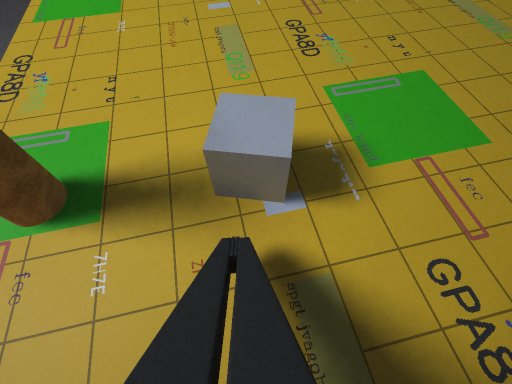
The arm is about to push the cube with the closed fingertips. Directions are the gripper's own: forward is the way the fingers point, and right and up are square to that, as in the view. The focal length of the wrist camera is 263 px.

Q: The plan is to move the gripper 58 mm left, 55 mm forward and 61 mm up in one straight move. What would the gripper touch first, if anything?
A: Nothing

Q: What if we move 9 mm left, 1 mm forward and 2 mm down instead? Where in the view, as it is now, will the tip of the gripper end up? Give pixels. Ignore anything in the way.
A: (217, 248)

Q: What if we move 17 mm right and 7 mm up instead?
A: (271, 230)
